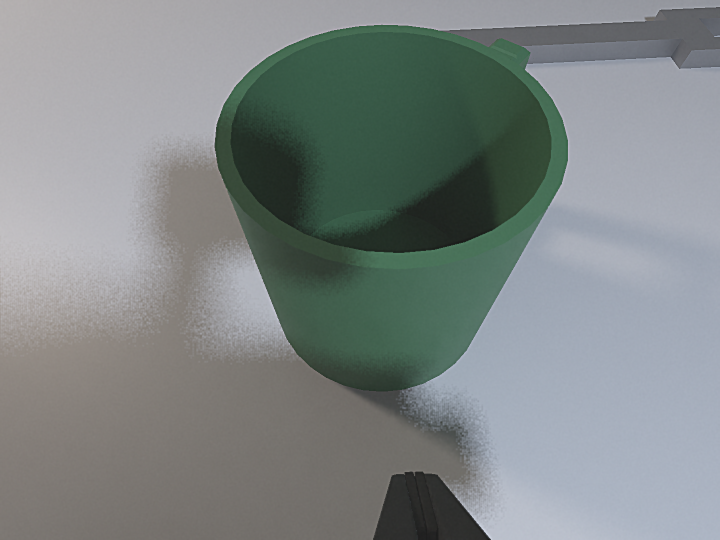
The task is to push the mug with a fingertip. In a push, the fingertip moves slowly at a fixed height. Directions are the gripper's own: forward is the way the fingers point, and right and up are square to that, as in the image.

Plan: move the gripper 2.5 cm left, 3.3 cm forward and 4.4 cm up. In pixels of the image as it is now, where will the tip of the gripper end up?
(312, 277)

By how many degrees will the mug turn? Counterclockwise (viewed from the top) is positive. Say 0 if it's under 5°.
-20

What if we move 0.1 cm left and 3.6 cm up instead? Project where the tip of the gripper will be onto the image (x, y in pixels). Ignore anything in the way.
(406, 327)

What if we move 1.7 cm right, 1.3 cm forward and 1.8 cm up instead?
(474, 386)

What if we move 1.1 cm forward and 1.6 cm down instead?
(408, 520)

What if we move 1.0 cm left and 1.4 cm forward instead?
(367, 454)
